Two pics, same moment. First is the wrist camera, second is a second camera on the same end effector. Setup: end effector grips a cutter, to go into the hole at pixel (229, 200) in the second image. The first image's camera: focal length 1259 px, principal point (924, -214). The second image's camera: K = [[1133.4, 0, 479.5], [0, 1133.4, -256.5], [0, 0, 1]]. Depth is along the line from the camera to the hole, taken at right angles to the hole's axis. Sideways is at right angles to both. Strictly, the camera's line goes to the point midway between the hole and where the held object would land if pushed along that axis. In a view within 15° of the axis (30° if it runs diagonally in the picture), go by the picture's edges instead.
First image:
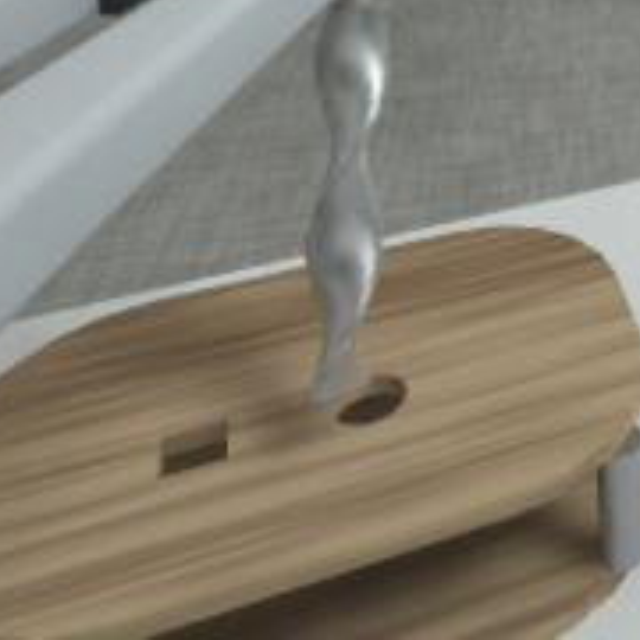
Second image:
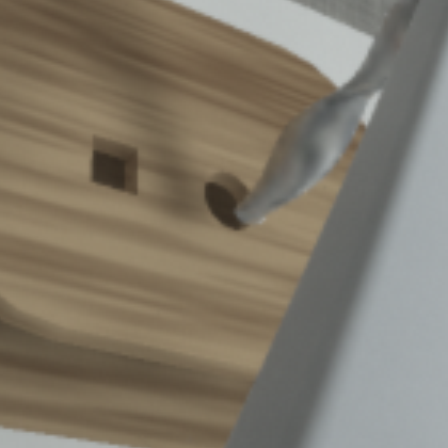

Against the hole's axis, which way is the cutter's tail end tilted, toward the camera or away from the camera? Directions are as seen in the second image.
Away

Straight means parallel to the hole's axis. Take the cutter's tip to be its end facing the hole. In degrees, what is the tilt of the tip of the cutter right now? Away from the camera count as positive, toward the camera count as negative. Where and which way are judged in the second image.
-20°

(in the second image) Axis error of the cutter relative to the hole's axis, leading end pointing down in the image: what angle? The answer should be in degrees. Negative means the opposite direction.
9

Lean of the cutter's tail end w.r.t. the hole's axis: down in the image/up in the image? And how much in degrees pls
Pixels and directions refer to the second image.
Up, 9°

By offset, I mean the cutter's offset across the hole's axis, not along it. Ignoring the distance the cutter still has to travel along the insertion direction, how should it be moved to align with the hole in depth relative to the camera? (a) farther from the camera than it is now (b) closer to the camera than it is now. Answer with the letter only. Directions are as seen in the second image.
a

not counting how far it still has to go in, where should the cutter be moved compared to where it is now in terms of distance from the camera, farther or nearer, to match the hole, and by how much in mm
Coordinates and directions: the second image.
farther, 6.3 mm
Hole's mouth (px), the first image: (369, 399)
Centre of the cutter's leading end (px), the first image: (337, 391)
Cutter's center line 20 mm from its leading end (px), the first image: (346, 184)
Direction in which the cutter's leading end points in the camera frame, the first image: [0.01, 0.99, -0.12]
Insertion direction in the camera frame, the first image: [-0.03, 0.97, 0.25]
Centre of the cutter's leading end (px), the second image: (250, 213)
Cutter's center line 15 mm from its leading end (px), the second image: (339, 113)
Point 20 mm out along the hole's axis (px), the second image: (339, 110)
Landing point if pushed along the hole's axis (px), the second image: (213, 243)
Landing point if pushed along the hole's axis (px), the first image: (343, 447)
